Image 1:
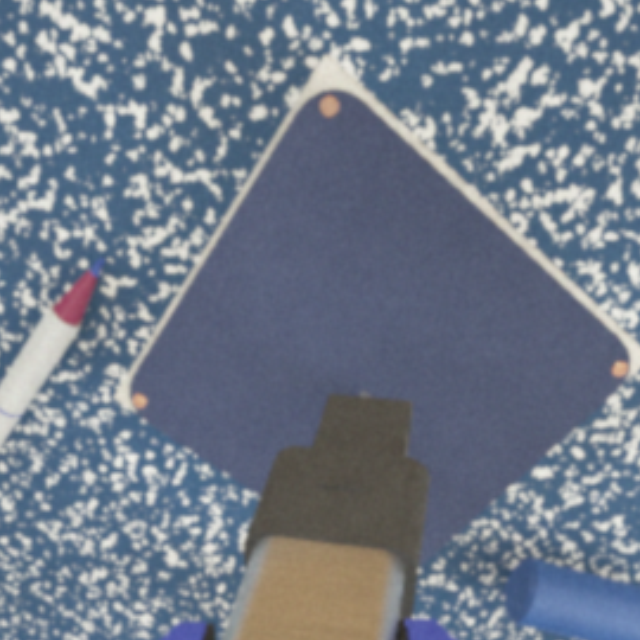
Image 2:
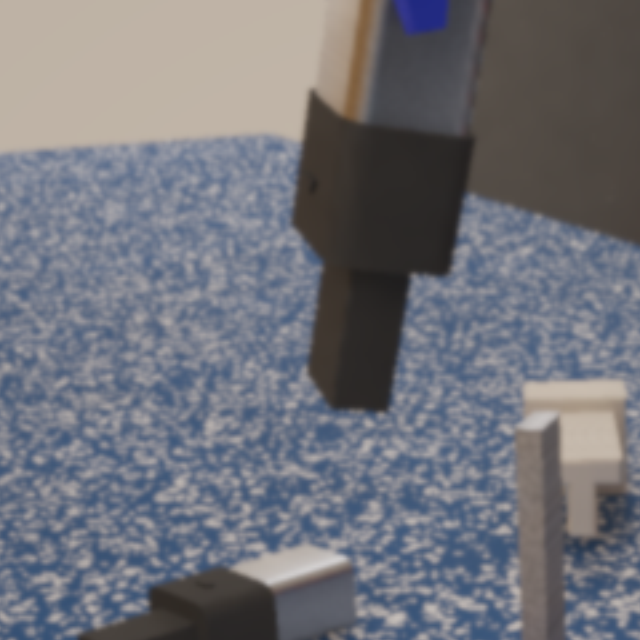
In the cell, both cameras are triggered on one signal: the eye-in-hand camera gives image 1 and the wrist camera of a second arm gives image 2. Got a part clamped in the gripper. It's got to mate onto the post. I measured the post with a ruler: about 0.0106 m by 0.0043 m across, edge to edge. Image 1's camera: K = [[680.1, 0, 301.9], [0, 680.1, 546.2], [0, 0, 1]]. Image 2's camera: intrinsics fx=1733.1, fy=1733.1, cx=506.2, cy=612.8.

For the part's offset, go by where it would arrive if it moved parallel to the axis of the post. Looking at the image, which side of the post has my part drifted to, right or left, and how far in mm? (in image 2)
Left, 29 mm
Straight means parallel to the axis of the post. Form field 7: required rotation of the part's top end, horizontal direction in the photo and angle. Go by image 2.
Left, 13°
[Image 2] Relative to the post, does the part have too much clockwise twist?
No.
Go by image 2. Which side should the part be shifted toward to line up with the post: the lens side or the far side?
the far side
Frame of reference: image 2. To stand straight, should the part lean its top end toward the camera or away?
away
